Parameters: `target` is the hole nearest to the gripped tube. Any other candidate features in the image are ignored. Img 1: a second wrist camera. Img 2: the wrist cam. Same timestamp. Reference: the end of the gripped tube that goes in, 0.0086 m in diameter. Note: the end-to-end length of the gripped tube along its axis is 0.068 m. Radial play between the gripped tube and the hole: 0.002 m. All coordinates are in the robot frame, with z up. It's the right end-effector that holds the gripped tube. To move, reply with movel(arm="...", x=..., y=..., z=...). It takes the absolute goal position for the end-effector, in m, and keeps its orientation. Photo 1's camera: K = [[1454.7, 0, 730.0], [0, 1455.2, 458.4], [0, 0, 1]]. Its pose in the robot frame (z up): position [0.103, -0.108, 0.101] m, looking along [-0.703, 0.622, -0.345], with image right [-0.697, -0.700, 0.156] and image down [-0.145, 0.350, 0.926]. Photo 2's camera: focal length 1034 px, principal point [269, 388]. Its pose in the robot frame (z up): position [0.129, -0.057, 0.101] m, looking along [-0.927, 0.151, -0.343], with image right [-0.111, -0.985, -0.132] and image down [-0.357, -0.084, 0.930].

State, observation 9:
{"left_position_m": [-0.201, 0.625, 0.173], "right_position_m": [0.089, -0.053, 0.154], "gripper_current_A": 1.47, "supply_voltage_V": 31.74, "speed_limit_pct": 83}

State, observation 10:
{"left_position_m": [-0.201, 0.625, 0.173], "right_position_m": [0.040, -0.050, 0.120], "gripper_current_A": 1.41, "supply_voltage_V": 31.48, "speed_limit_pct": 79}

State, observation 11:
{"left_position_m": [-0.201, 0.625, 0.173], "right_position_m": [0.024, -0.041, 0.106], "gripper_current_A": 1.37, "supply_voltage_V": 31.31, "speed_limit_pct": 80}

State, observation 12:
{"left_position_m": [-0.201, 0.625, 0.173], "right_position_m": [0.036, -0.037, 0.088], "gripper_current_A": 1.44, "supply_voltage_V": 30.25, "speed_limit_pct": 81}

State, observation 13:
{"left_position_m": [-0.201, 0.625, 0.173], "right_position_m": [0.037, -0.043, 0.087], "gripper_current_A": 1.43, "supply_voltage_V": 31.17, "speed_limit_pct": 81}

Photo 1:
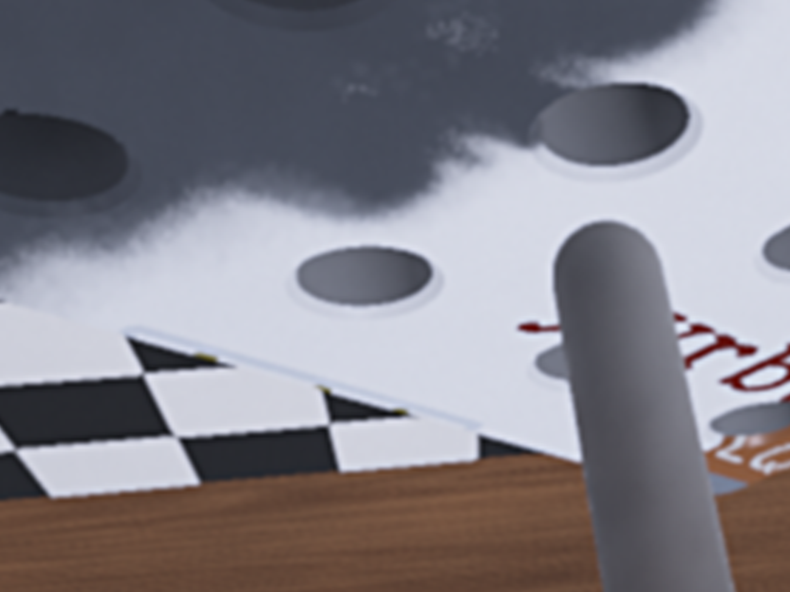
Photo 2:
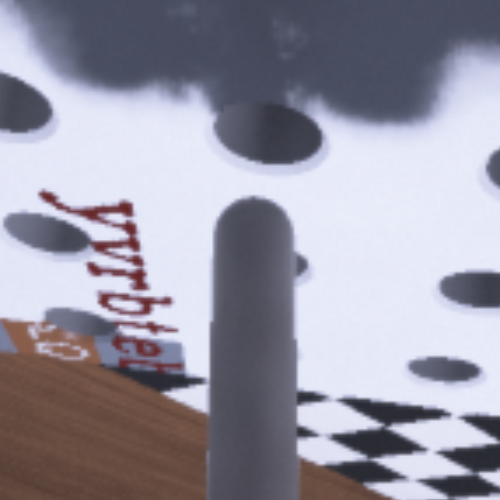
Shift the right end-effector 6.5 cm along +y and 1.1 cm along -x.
movel(arm="right", x=0.026, y=0.022, z=0.087)
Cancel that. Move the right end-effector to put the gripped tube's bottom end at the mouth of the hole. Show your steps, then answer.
Now at [0.037, -0.043, 0.087]
Move by [-0.004, 0.001, -0.011]
x: 0.037 - 0.004 = 0.033
y: -0.043 + 0.001 = -0.042
z: 0.087 - 0.011 = 0.076
So: movel(arm="right", x=0.033, y=-0.042, z=0.076)
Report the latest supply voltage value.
31.17 V
